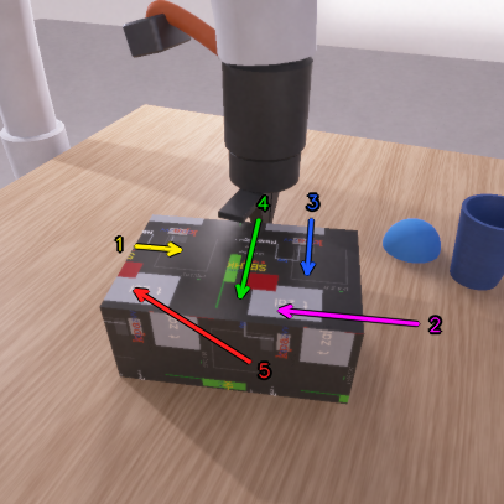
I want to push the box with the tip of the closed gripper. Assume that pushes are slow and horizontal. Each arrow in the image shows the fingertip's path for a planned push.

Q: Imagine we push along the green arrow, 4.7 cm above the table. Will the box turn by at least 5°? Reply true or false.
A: false
